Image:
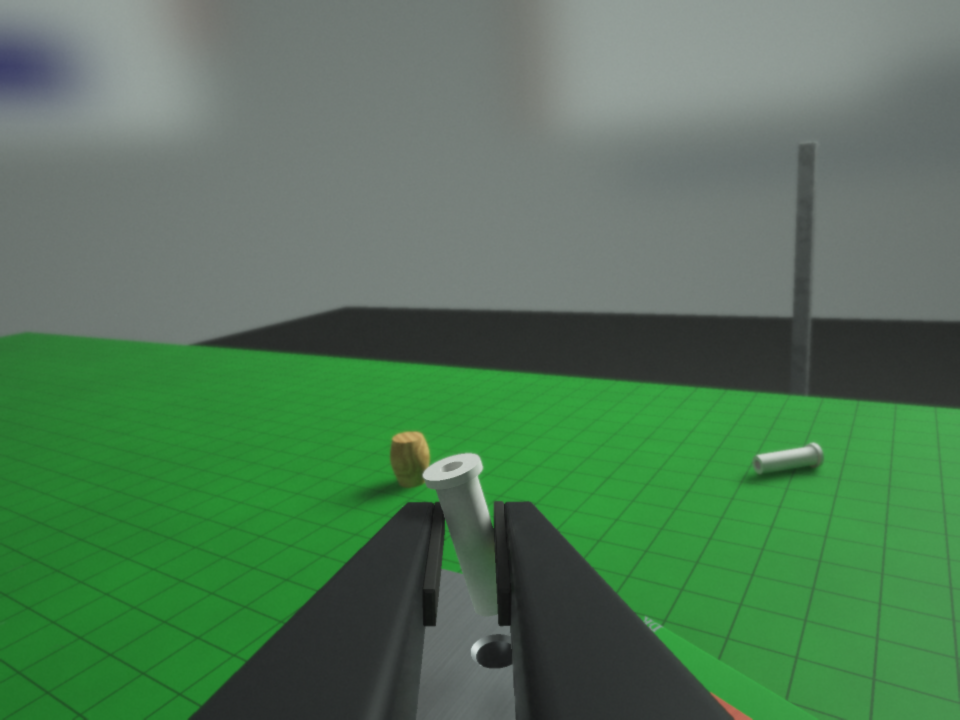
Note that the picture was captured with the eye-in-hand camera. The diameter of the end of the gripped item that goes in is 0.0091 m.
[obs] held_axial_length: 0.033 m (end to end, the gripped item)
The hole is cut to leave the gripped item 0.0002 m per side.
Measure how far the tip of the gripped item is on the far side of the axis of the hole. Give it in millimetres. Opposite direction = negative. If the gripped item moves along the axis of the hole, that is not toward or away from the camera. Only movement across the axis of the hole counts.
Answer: -2
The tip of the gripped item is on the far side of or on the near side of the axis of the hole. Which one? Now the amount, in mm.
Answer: near side, 2 mm
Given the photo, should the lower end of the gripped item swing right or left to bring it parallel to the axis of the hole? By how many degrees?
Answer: left, 12 deg
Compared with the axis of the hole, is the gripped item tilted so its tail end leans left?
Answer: yes
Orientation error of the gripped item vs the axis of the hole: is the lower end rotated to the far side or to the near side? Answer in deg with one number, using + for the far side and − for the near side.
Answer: -1
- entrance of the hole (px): (496, 650)
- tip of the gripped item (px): (494, 602)
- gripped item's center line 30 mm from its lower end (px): (455, 478)
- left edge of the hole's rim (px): (475, 652)
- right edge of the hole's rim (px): (517, 648)
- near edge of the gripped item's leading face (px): (495, 615)
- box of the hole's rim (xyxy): [475, 637, 517, 665]
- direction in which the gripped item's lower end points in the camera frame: [0.28, 0.94, 0.21]
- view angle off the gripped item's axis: 58 deg
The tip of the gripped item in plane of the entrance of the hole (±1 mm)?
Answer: no
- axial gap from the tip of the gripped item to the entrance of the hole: 13 mm
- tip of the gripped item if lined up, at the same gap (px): (492, 598)
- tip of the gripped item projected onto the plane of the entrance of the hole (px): (498, 655)
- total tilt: 12 deg
